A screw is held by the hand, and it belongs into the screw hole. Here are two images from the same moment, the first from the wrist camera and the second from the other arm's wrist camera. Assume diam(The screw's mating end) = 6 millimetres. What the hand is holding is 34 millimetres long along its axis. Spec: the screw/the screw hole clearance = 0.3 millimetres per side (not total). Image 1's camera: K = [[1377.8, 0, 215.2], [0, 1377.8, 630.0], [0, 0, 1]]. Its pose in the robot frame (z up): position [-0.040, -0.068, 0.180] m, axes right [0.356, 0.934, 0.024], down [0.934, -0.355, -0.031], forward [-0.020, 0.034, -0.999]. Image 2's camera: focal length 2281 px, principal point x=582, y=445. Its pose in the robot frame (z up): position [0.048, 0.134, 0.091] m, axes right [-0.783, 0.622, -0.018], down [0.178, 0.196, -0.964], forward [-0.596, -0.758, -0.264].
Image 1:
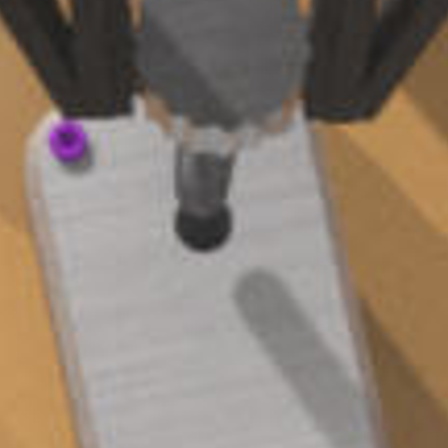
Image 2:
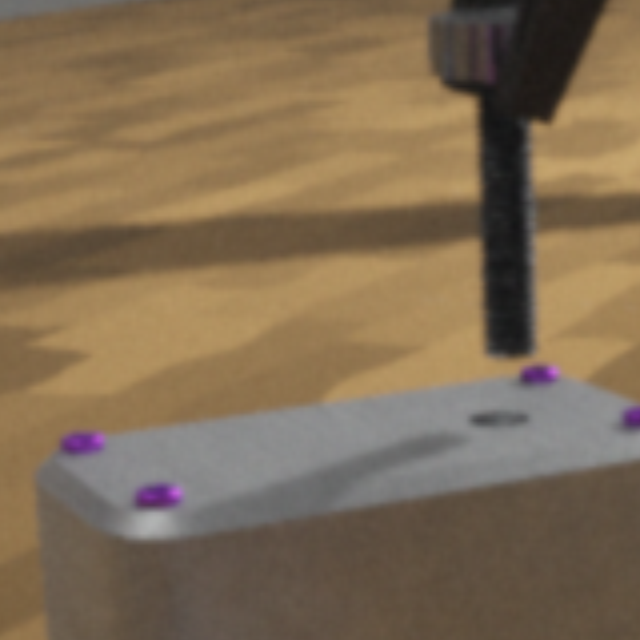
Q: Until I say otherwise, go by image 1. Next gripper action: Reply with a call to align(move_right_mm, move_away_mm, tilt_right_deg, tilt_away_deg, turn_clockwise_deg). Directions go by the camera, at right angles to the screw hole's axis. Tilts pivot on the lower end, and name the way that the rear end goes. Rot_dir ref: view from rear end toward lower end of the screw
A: align(0.4, -1.5, -2, 1, 0)

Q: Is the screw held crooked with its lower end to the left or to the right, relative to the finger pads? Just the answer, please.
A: left

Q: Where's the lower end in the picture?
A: x=201, y=187

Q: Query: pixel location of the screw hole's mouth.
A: x=203, y=223

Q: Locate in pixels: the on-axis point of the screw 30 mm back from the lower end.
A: x=219, y=62

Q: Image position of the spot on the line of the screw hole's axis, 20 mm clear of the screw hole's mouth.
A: x=207, y=153

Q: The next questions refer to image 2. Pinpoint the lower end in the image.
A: x=510, y=353

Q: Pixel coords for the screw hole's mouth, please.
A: x=499, y=419

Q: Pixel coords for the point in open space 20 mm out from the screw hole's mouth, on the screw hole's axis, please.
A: x=493, y=224

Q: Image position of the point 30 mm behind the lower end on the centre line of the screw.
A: x=502, y=55

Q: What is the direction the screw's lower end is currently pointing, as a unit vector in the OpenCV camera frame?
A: [0.02, 0.95, 0.30]

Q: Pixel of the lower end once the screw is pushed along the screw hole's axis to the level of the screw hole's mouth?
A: x=512, y=417

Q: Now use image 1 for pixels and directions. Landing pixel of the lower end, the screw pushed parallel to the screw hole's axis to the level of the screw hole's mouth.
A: x=200, y=209
